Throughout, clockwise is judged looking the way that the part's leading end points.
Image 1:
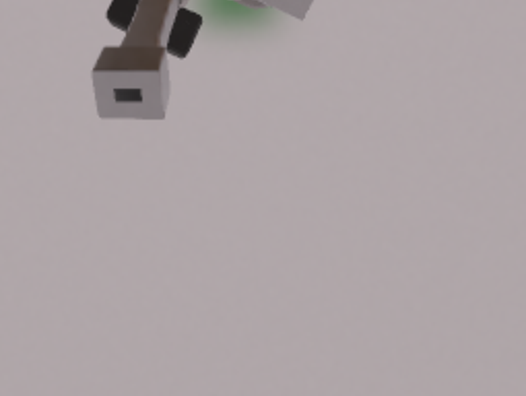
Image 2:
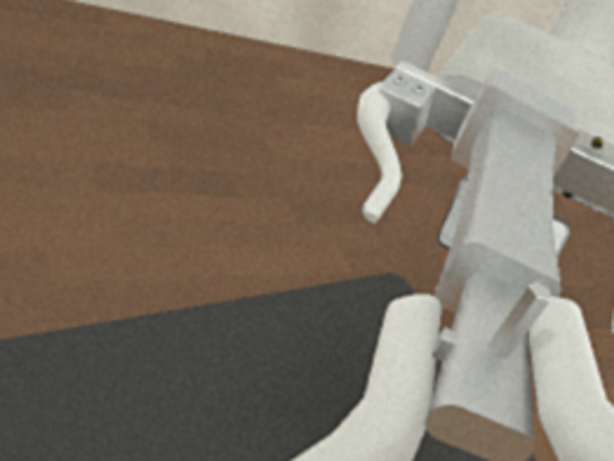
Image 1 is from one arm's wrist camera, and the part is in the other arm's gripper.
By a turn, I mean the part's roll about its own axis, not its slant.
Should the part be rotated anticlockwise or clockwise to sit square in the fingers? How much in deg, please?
anticlockwise, 26°
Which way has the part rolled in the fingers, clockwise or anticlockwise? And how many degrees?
clockwise, 26°
